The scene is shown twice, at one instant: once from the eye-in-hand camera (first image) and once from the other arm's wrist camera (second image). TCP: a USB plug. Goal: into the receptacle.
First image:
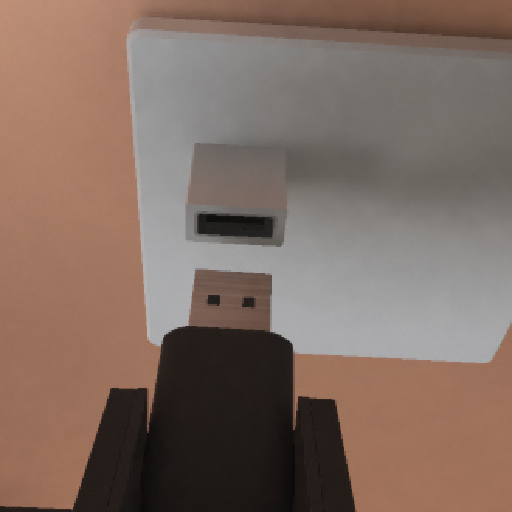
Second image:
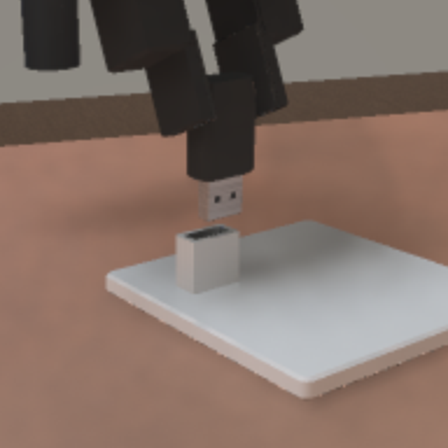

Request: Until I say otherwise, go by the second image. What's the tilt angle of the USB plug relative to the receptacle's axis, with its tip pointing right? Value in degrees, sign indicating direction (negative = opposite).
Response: -1
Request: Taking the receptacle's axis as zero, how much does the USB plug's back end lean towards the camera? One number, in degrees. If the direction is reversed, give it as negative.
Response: 2
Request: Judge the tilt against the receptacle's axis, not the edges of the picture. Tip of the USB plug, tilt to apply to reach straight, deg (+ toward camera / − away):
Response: 2°
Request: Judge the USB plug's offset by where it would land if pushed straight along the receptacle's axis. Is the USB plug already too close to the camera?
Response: Yes
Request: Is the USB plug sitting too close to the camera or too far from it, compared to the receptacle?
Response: Too close
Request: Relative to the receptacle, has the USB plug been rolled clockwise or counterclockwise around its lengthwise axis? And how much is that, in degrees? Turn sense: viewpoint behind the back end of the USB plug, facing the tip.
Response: 0°
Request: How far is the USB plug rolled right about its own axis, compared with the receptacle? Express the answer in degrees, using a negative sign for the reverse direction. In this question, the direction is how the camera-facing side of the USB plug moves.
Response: 0
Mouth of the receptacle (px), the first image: [235, 225]
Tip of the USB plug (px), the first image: [233, 278]
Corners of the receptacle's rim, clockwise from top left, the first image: [197, 213], [274, 217], [272, 238], [197, 233]
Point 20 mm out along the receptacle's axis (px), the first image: [229, 332]
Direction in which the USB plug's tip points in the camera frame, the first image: [0.04, -0.66, 0.75]
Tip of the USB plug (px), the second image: [219, 215]
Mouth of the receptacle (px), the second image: [207, 232]
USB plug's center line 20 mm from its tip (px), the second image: [221, 144]
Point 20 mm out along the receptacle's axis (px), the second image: [207, 163]
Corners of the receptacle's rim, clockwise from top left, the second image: [184, 235], [219, 226], [230, 230], [195, 239]
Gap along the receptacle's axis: 6.5 mm
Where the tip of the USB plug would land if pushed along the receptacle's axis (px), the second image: [219, 237]
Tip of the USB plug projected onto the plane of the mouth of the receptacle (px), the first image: [234, 247]
